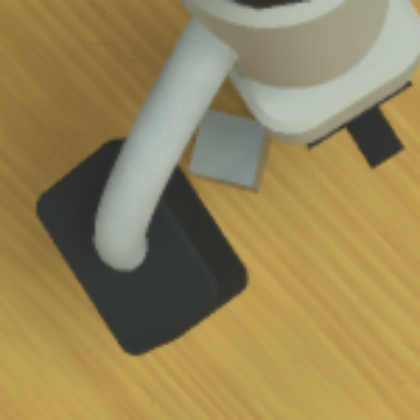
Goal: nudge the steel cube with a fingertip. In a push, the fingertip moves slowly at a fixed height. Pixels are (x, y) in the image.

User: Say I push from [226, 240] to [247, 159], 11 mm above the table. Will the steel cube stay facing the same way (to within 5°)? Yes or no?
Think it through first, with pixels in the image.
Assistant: In the image, it goes mostly up.
The center of mass is at [231, 151].
The push's line passes right of the center of mass.
Pushing up, right of the center of mass, turns it counterclockwise.
Answer: No
